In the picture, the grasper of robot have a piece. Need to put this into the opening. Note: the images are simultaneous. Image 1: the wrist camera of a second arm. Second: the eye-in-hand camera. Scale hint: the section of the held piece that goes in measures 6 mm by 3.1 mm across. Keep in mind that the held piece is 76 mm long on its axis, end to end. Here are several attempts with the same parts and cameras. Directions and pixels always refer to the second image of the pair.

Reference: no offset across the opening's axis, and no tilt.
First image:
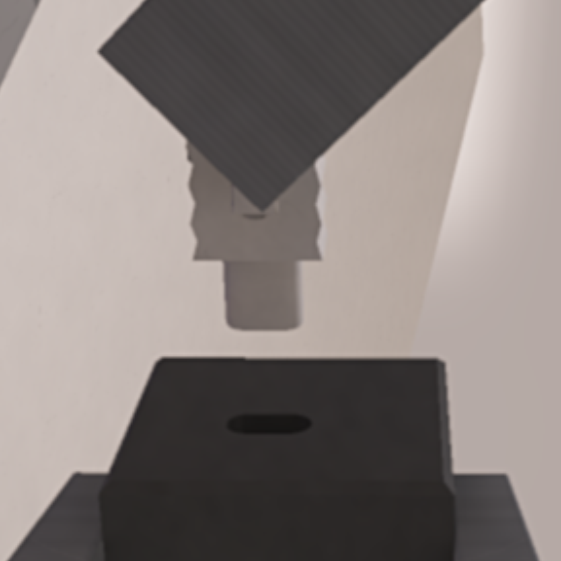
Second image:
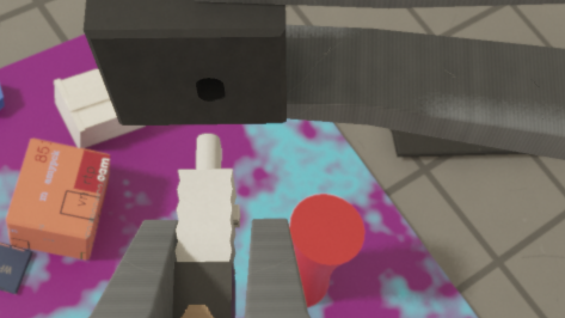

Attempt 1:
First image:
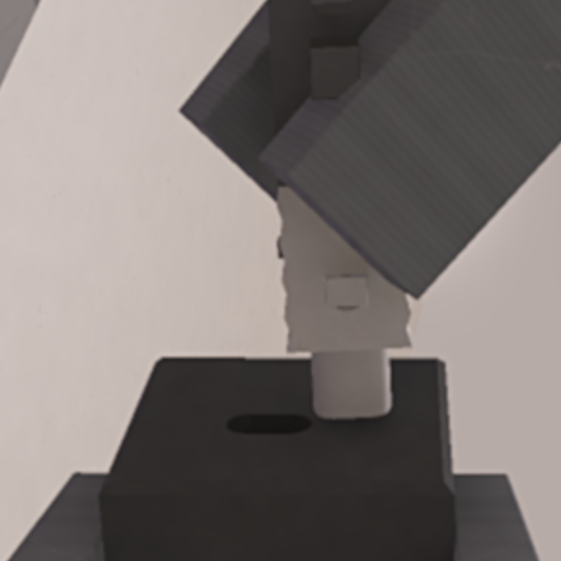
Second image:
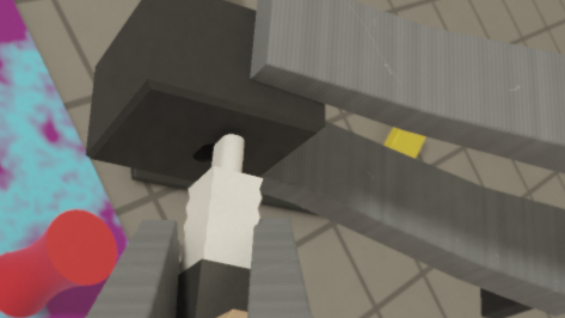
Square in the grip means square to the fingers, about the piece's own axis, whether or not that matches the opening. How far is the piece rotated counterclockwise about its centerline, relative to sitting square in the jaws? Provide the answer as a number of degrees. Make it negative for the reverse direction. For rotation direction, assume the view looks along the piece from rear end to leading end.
-26.3

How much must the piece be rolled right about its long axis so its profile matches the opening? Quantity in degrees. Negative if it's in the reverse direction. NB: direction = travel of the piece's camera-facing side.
2.8

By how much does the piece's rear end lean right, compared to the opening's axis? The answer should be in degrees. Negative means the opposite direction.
-3.4

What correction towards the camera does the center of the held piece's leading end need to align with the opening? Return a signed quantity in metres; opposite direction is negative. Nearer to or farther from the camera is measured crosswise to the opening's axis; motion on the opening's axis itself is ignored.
-0.006

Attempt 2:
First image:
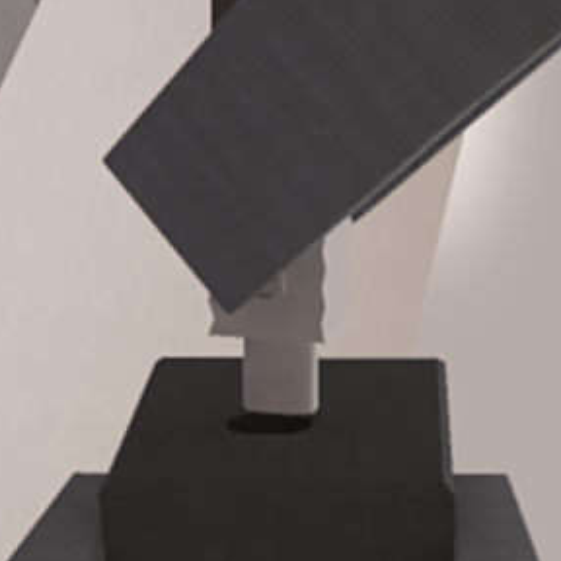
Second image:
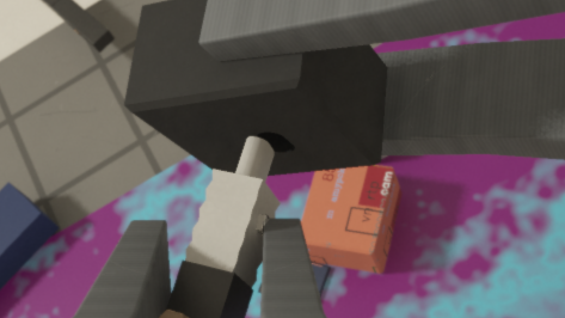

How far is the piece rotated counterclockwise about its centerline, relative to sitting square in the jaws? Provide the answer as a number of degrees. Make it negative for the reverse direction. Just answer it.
14.1

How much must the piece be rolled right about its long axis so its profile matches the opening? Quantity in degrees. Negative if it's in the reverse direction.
-14.0

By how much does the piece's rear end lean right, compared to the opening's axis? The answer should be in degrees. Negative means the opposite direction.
-10.6

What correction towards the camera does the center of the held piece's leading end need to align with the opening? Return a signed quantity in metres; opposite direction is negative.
0.000

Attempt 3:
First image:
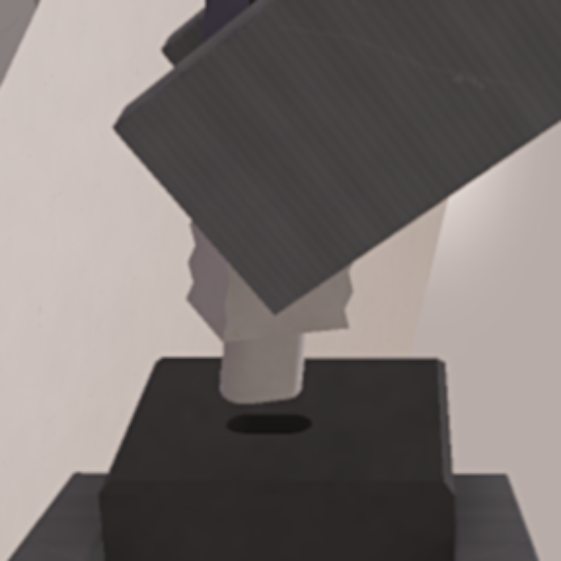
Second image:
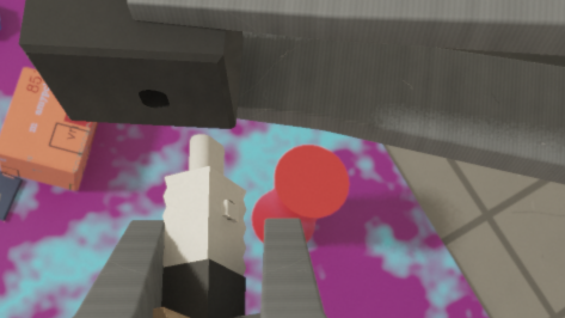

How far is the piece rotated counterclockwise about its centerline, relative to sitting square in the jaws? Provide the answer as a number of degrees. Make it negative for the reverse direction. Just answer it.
27.9

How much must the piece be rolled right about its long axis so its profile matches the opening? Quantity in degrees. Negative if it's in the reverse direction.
27.9

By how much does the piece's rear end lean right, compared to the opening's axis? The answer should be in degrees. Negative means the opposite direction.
3.0

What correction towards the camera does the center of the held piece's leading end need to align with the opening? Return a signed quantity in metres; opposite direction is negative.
-0.002
